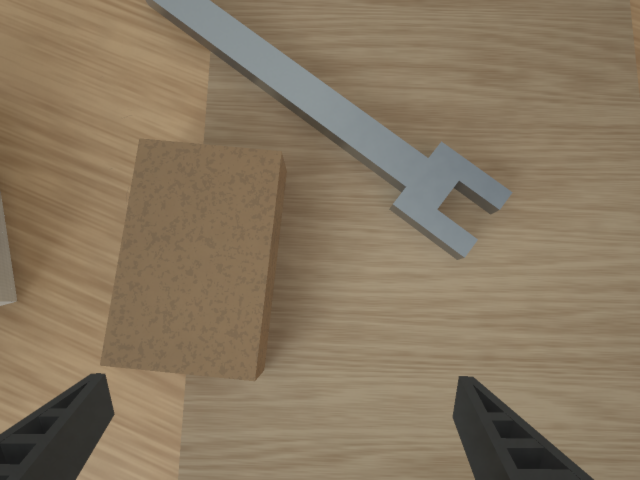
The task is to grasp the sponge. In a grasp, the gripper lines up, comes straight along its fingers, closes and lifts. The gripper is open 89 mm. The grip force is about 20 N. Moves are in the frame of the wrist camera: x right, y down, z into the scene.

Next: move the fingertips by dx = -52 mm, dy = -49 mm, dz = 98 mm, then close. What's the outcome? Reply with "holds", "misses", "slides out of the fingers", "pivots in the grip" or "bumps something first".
holds
